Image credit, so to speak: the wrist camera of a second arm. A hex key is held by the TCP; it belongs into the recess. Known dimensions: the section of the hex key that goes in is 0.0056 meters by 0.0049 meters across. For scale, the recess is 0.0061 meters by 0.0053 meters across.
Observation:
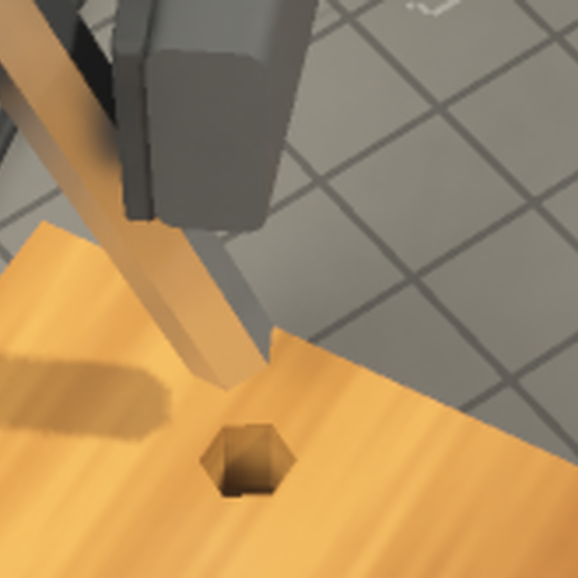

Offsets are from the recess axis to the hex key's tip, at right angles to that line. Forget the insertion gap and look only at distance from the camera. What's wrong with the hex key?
Too far from the camera.
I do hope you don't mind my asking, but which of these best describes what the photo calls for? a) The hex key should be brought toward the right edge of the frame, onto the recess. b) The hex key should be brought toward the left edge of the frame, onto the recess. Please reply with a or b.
a
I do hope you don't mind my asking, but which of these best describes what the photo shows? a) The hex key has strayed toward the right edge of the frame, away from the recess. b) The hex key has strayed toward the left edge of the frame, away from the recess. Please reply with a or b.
b
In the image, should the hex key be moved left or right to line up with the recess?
Right
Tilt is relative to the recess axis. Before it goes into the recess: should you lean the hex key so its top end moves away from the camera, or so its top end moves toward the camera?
away
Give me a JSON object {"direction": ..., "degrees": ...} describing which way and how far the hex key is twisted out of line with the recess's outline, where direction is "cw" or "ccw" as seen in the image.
{"direction": "ccw", "degrees": 23}
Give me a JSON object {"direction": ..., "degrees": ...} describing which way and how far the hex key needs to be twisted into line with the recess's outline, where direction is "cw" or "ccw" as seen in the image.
{"direction": "cw", "degrees": 23}
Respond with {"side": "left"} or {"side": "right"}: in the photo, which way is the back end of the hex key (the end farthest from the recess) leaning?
{"side": "left"}
